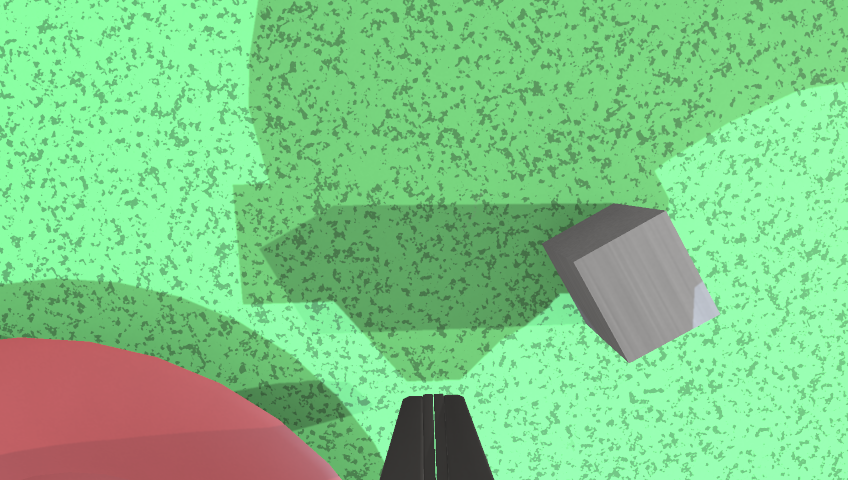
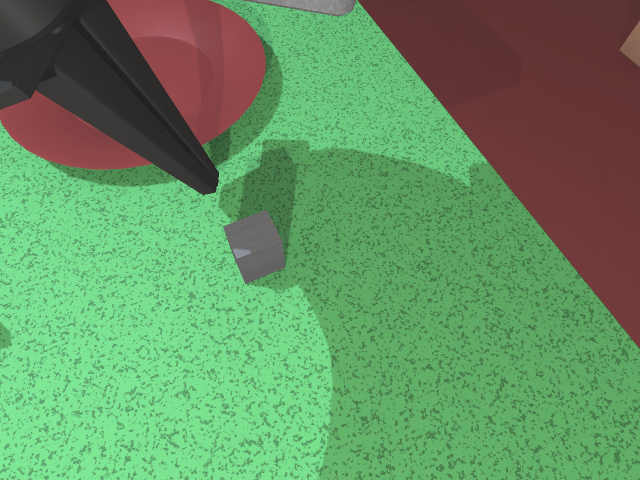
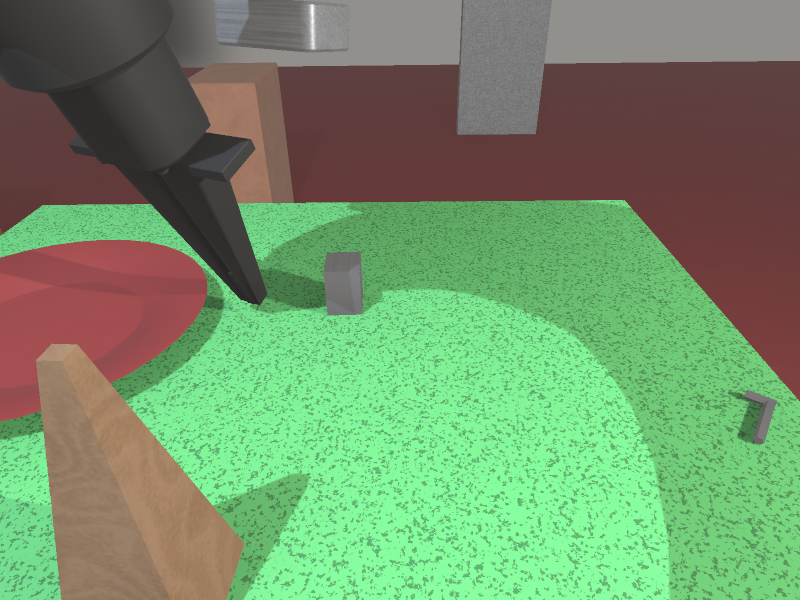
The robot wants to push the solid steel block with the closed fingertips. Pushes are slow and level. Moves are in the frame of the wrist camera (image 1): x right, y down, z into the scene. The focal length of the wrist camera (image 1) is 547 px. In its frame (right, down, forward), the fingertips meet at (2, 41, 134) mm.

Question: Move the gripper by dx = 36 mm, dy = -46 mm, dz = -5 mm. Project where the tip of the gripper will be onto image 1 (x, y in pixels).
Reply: (589, 217)

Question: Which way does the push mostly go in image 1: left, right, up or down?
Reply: up

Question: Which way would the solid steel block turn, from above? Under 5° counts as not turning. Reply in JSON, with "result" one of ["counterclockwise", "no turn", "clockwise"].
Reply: {"result": "clockwise"}
